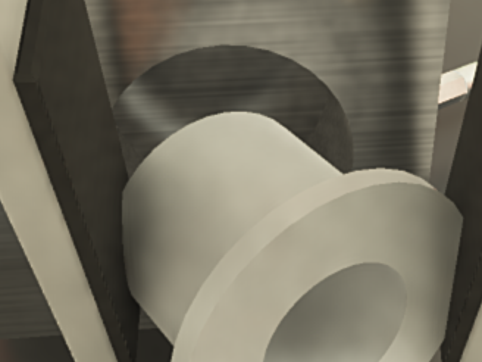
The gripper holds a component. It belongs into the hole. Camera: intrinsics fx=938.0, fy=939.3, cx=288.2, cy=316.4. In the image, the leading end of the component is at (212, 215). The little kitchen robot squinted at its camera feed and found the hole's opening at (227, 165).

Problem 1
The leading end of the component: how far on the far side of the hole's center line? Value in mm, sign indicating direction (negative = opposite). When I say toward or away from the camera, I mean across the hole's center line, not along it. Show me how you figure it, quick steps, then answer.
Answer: Leading end at (212, 215), hole at (227, 165)
Gap along the axis ≈ 5.9 mm
Pushed straight in, it lands at (209, 179)
Its miss has a component of 11.9 px away from the camera
Scale that way ≈ 9.29 px/mm
Offset = 11.9 / 9.29 = 1.3 mm
Answer: +1.3

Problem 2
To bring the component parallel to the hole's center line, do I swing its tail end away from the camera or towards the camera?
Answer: towards

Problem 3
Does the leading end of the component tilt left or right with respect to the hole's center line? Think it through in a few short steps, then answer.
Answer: Leading end at (212, 215)
10 mm back along its center line: (275, 277)
If it were straight, that would be at (218, 287)
The difference has a component of 57.2 px right
At about 12.39 px/mm, that's 57.2 / 12.39 = 4.6 mm
Its tail end leans asin(4.6 / 10) = 27° that way, so its leading end points left
Answer: left

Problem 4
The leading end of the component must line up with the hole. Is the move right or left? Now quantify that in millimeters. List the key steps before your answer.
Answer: Leading end at (212, 215), hole at (227, 165)
Gap along the axis ≈ 5.9 mm
Pushed straight in, it lands at (209, 179)
Its miss has a component of 19.6 px left
Scale that way ≈ 10.85 px/mm
Offset = 19.6 / 10.85 = 1.8 mm
Answer: right, 1.8 mm

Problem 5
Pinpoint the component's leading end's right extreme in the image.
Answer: (304, 176)

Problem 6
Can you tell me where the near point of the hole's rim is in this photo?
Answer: (216, 45)

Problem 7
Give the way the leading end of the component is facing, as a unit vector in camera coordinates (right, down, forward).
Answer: [-0.56, -0.57, 0.61]

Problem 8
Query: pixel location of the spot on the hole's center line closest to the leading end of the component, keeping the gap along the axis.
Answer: (231, 201)
